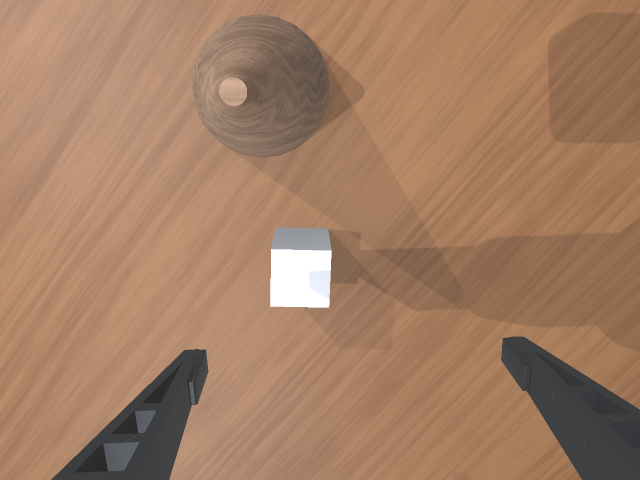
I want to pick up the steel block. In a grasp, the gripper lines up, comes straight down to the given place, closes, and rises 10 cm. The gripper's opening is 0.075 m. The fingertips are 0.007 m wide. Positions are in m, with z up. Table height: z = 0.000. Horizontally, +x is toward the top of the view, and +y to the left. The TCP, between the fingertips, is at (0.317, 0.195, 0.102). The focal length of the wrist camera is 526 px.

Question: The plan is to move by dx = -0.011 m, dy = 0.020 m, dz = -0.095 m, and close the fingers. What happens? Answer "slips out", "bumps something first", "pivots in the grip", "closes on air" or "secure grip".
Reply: secure grip
